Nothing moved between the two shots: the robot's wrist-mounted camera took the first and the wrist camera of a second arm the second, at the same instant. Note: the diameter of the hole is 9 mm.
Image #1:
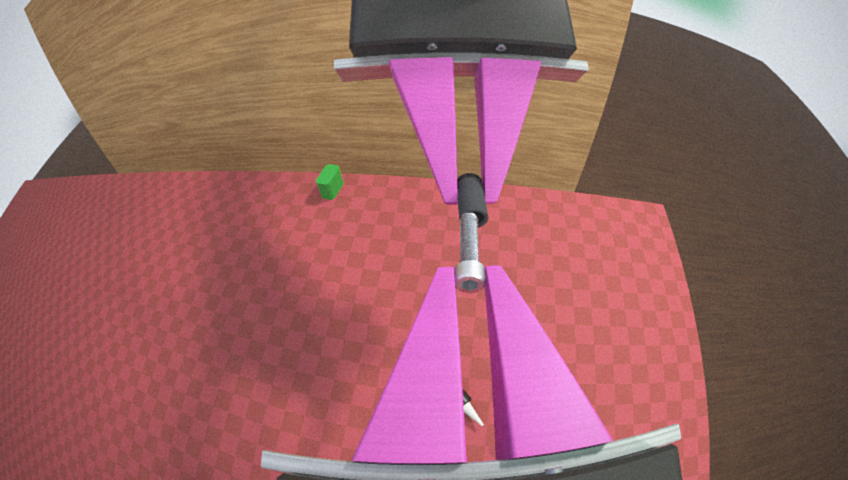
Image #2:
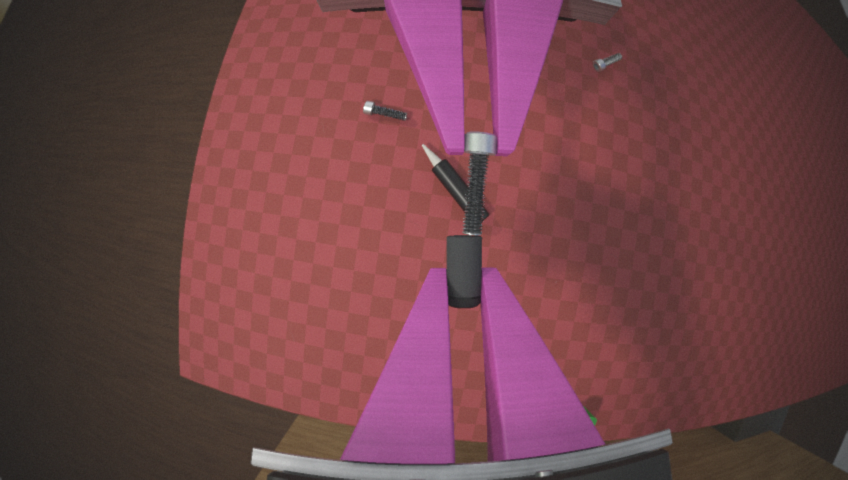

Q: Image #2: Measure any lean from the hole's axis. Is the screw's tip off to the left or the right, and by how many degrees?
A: The left, 5.2°

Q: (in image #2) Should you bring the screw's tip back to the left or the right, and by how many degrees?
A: The right, 5.2°

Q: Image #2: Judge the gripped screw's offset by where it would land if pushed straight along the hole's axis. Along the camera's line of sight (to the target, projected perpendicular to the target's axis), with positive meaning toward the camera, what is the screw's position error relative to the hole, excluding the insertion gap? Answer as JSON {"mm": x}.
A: {"mm": 1}

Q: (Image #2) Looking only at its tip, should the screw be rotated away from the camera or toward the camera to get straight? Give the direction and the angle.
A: Toward the camera, 3.4°

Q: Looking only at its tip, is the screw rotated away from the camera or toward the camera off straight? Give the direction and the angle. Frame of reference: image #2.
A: Away from the camera, 3.4°

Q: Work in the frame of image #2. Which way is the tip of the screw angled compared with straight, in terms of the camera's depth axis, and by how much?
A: Away from the camera, 3.4°

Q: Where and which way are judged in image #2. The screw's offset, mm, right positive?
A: 3 mm
